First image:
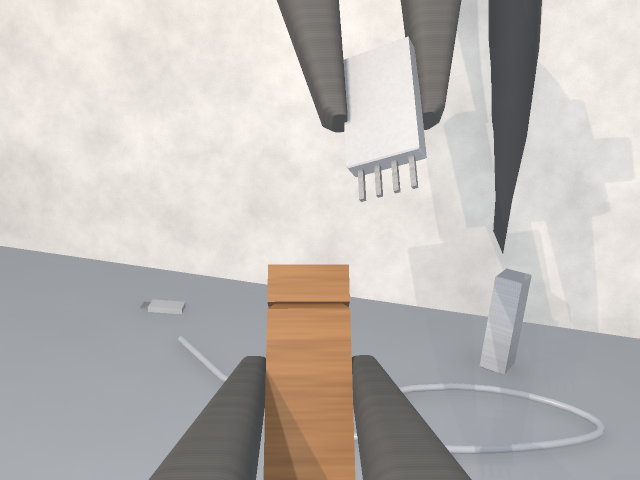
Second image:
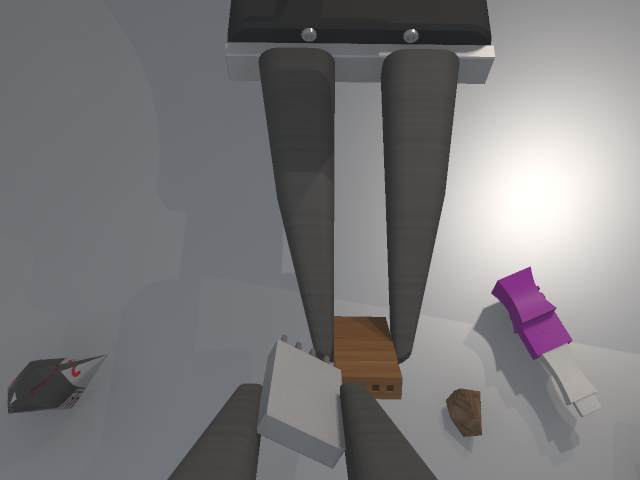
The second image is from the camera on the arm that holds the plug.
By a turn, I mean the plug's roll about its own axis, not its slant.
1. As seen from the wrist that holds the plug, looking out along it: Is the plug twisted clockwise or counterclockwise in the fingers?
clockwise
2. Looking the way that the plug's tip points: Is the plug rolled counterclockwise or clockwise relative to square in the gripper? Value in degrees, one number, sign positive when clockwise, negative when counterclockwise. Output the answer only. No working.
+28.3
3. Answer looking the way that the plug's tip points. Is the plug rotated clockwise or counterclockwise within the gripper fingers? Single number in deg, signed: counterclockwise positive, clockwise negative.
-28.3
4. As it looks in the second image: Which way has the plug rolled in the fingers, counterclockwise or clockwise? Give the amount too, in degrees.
clockwise, 28.3 degrees
